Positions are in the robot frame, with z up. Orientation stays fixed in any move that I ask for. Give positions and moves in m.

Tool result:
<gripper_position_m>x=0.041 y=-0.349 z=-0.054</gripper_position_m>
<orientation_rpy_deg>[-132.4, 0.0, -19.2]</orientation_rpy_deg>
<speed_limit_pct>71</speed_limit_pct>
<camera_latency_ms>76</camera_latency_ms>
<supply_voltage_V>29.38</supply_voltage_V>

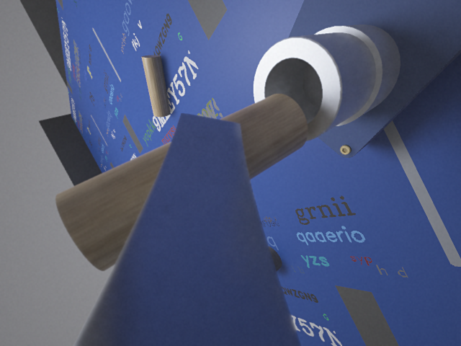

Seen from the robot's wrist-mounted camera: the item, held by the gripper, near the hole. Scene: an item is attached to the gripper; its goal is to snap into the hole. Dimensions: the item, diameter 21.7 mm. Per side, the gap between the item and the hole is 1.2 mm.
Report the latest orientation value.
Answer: [-132.4, 0.0, -19.2]
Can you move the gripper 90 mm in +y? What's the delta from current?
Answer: x=0.000 y=0.090 z=0.000
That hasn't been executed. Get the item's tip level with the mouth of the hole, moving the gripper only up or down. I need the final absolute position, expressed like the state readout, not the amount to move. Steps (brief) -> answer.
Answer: Now at x=0.041 y=-0.349 z=-0.054
Move by x=0.000 y=0.000 z=-0.005
x: 0.041 + 0.000 = 0.041
y: -0.349 + 0.000 = -0.349
z: -0.054 - 0.005 = -0.059
=> x=0.041 y=-0.349 z=-0.059
